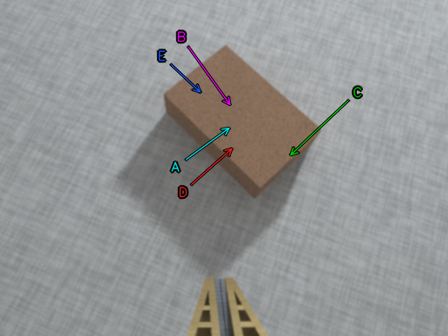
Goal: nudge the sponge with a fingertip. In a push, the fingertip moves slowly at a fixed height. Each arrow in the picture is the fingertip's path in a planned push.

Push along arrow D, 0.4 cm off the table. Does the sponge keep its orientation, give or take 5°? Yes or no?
No
